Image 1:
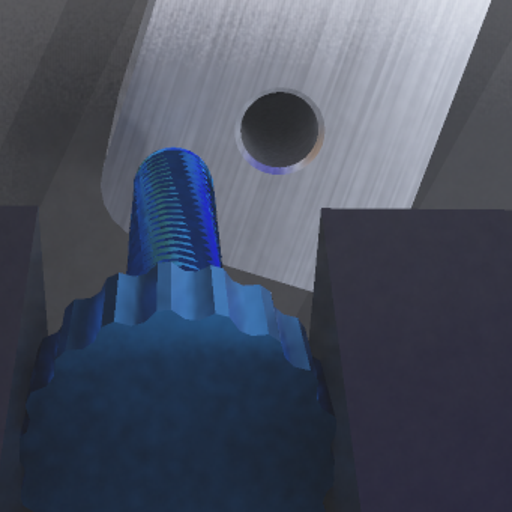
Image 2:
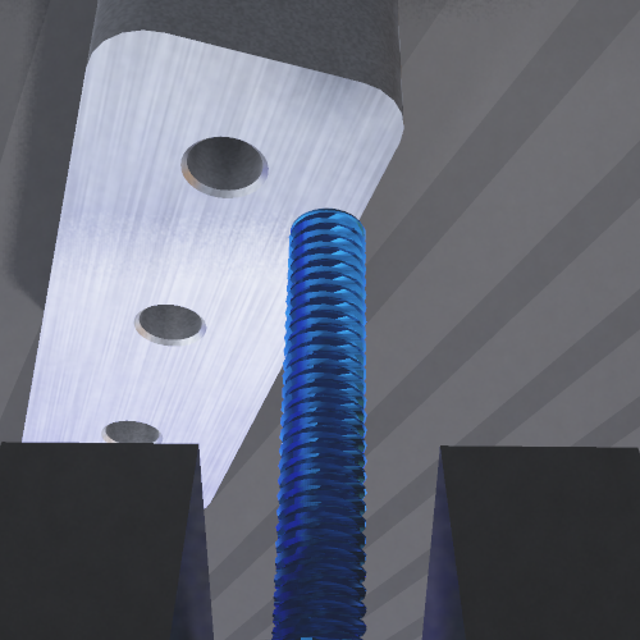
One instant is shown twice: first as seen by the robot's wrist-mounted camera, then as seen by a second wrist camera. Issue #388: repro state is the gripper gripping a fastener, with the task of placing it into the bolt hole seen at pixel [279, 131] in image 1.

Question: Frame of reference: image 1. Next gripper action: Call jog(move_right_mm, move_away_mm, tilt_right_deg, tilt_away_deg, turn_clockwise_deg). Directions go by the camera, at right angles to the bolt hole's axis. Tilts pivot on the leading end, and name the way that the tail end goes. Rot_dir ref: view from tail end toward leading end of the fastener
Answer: jog(7.3, -0.6, -1, 0, 0)
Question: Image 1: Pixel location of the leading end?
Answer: [173, 183]
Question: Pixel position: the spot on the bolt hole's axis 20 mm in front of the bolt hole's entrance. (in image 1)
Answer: [308, 230]
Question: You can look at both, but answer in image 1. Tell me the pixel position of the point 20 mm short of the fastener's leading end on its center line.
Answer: [175, 311]
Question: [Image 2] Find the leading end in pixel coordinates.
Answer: [327, 231]
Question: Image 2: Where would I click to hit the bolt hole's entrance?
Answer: [224, 168]
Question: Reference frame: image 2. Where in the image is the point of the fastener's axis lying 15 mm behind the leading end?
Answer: [323, 432]
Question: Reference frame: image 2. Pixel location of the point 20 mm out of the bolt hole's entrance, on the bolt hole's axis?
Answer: [206, 417]
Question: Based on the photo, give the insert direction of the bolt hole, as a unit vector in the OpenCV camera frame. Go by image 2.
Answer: [0.01, -0.84, 0.54]
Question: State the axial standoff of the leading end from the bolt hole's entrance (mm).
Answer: 7
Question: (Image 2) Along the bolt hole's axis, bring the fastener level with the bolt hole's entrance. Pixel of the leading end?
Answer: [327, 153]
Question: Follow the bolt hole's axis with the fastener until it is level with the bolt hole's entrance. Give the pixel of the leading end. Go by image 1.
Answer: [174, 153]
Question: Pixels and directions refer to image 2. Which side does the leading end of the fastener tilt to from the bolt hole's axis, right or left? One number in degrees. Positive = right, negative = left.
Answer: 1
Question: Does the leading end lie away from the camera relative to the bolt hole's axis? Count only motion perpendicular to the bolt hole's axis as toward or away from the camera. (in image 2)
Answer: No
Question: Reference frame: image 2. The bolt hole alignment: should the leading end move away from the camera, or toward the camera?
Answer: Away
